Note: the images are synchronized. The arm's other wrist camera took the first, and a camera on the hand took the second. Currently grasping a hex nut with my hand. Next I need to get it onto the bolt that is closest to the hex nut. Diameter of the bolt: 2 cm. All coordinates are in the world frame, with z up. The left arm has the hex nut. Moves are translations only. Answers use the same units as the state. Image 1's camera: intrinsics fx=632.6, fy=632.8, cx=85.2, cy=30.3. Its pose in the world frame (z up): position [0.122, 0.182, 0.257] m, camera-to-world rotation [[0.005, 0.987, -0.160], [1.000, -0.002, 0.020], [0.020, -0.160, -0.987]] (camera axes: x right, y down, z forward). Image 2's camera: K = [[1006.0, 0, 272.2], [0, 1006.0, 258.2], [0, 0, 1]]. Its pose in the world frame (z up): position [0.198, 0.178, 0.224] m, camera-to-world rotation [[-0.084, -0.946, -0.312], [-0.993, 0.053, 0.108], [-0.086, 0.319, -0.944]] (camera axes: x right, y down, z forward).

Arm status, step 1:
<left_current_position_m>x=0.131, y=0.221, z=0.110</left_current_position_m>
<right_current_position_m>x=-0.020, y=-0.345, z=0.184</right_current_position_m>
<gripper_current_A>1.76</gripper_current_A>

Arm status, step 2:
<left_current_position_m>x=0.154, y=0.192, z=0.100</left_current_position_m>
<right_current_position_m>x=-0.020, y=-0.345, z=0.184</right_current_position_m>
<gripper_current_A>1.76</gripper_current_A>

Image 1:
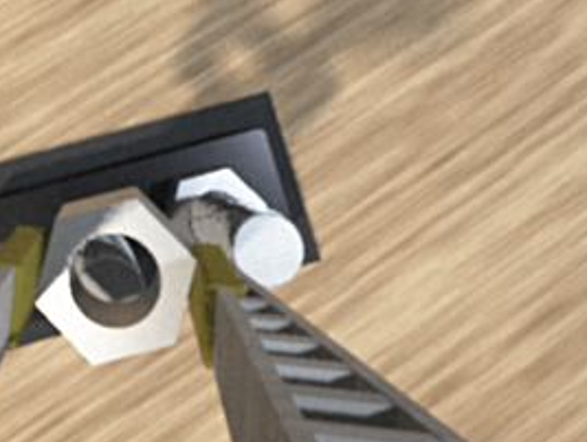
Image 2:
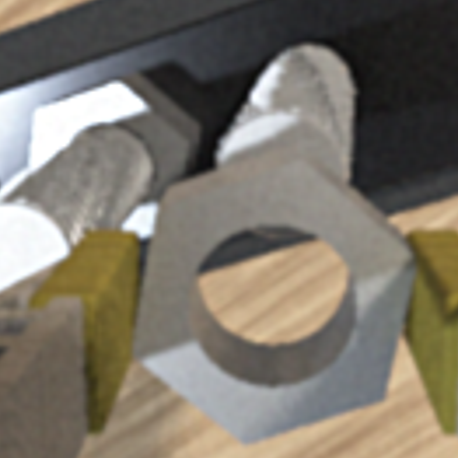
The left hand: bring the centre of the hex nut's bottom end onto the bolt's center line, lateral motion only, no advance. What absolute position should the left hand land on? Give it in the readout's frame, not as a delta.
x=0.165, y=0.191, z=0.100
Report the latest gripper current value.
1.76 A
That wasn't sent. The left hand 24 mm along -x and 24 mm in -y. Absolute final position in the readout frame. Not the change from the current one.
x=0.130, y=0.168, z=0.100
